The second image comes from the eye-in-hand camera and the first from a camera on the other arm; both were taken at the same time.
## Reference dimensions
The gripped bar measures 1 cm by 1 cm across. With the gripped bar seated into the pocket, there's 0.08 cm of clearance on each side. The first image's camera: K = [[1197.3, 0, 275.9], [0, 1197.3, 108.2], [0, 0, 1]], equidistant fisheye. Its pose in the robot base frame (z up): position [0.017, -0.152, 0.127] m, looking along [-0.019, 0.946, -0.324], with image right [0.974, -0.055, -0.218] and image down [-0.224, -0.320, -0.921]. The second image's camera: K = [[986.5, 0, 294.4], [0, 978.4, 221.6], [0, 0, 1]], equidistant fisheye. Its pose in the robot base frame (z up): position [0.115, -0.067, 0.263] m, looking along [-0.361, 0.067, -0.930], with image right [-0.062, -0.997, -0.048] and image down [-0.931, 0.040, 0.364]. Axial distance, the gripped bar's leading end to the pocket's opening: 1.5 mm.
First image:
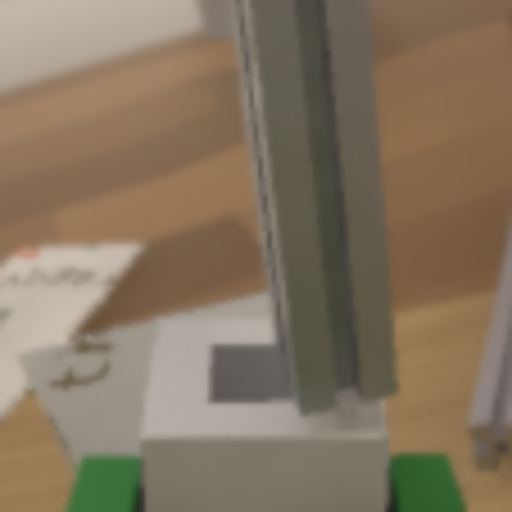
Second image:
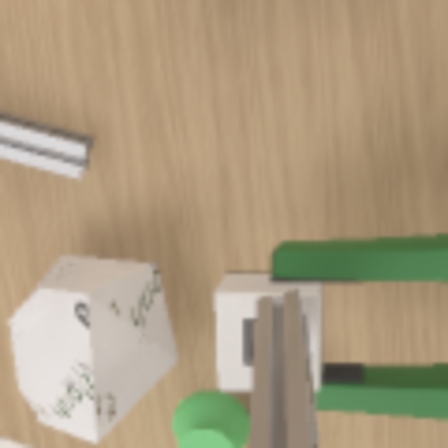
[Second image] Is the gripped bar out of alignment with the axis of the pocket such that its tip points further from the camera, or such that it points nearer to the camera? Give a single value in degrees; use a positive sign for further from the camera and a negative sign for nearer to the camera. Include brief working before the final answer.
If it were straight, the gripped bar would be seen about 15° from end-on
It's seen about 20° from end-on
Its rear end leans 20 - 15 = 5° further from the camera, so its tip points nearer to the camera
=> -5

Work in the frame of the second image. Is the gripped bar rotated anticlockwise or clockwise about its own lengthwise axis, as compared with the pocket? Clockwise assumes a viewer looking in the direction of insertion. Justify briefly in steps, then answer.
Across its tip, its midline runs from (261, 318) to (303, 308)
Matched to the pocket, that would run from (260, 314) to (304, 313)
So it's rolled about 12° anticlockwise
=> Anticlockwise

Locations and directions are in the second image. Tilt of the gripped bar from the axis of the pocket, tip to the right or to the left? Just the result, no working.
Left

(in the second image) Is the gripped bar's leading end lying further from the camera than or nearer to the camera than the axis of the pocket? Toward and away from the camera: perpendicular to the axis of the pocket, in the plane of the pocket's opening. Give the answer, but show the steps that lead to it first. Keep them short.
The second image: tip at (282, 313), pocket at (267, 342)
The first image: tip at (336, 378), pocket at (264, 372)
Let g be the gap along the axis, d the offset away from the second image's camera, and s the offset to the right in the second image
s ≈ 1.3 mm
In the second image it looks -7.3 mm out along the axis: 0.29 g + 0.96 d - 0.01 s = -7.3
In the first image it looks -0.6 mm out along the axis: 0.85 g + 0.15 d - 0.5 s = -0.6
Solving: g = 1.5 mm, d = -8.0 mm
=> Nearer

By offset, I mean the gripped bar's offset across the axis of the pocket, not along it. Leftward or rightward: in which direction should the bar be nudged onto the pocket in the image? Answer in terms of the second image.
Leftward

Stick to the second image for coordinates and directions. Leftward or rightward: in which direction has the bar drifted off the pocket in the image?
Rightward

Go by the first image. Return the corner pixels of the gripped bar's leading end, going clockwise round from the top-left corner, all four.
(277, 362), (368, 341), (398, 394), (301, 417)

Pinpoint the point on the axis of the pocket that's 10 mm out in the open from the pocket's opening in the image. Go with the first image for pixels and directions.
(264, 288)

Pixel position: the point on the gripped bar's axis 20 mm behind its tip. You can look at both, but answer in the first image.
(318, 205)

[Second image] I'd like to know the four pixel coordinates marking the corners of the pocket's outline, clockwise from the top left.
(242, 318), (292, 318), (292, 366), (243, 365)

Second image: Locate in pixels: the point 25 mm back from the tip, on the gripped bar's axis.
(283, 355)

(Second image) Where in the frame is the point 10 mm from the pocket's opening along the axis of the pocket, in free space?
(263, 354)

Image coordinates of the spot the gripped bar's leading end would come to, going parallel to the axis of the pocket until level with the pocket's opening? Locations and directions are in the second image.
(282, 312)

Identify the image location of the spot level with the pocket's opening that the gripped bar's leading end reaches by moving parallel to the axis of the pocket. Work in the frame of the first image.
(336, 390)

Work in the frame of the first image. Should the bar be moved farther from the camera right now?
Yes

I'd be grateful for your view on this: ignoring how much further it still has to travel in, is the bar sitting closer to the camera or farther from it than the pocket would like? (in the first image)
closer

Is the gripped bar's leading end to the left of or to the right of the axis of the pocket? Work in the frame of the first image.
Right

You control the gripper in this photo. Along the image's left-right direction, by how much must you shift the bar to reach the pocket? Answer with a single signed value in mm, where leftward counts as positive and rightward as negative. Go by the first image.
+7.4 mm
